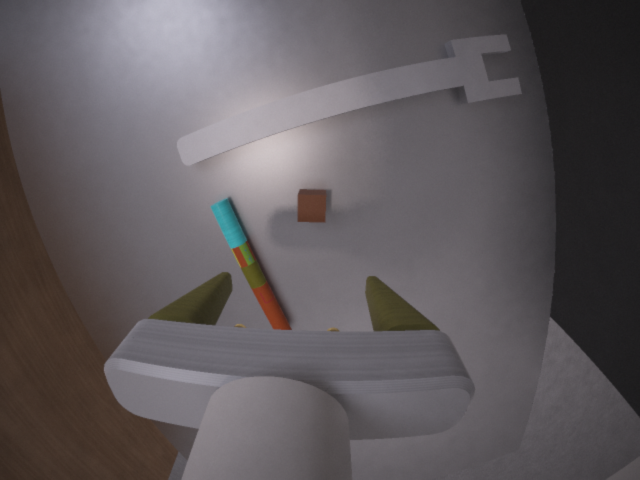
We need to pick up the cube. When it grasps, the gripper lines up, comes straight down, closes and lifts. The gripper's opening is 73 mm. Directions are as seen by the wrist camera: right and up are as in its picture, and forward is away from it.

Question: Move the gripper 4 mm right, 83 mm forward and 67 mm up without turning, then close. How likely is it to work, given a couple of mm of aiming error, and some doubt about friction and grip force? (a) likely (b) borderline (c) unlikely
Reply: b
